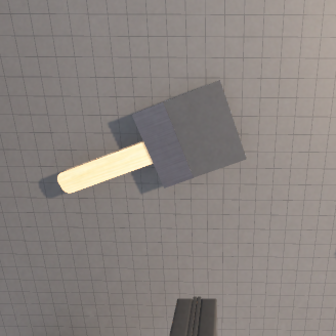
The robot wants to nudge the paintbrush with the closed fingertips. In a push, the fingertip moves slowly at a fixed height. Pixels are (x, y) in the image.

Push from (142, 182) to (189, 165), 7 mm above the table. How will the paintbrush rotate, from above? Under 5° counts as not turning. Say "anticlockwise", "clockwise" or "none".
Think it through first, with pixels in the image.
In the image, it goes mostly right.
The center of mass is at (163, 146).
The push's line passes below the center of mass.
Pushing right, below the center of mass, turns it counterclockwise.
Answer: anticlockwise
